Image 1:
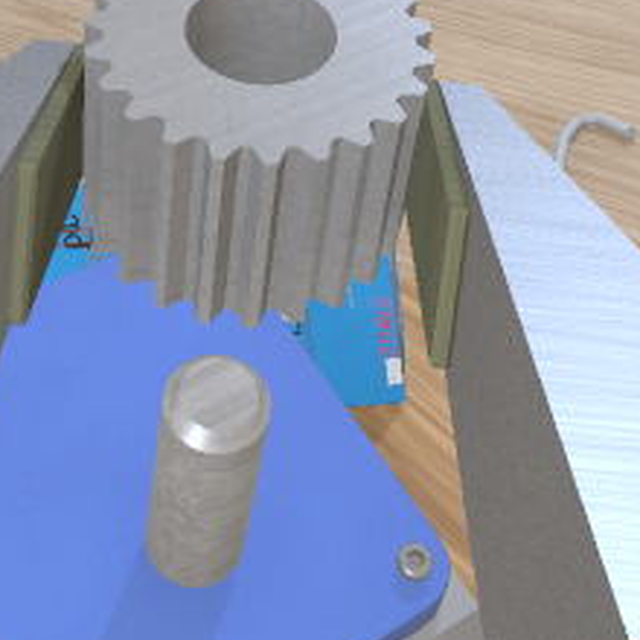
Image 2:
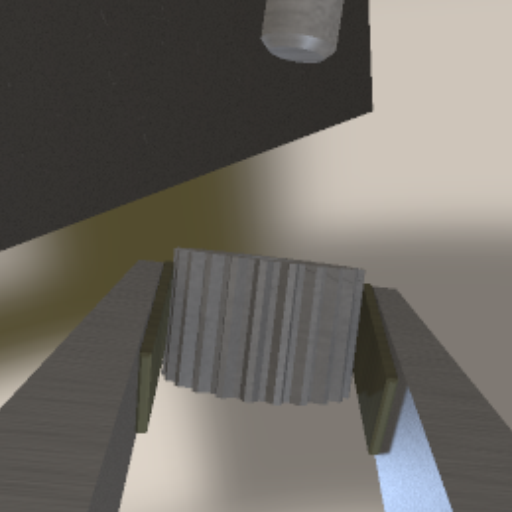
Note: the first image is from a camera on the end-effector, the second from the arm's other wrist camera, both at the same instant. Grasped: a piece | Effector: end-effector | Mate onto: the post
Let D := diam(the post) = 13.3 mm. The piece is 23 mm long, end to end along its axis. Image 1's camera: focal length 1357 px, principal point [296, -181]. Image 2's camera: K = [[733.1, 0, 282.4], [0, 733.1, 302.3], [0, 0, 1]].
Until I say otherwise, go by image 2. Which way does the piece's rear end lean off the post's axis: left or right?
Right

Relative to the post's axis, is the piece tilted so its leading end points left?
Yes
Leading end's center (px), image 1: [244, 189]
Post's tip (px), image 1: [218, 393]
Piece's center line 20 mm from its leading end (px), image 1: [258, 50]
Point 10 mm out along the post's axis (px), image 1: [227, 342]
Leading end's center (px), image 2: [270, 258]
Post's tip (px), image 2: [296, 54]
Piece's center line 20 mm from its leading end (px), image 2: [257, 368]
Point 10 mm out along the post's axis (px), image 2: [288, 112]
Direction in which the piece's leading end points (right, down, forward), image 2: [0.12, -0.99, -0.08]
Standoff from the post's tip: 35.9 mm
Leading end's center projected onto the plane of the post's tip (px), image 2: [301, 55]
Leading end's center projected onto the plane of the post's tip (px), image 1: [212, 392]
